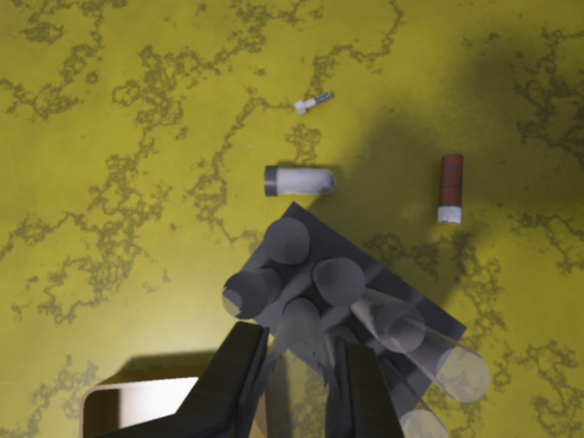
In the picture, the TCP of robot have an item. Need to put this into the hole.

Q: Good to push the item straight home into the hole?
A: Yes. It's lined up and straight, so push it straight in.
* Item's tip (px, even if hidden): [301, 314]
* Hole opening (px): [302, 314]
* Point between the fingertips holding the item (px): [298, 368]
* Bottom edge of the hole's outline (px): [302, 332]
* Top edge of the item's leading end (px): [301, 299]
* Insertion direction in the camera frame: [0.05, 0.16, 0.99]
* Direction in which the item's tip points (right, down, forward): [0.05, 0.16, 0.99]
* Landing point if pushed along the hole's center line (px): [301, 313]
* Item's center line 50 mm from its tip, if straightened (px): [298, 341]
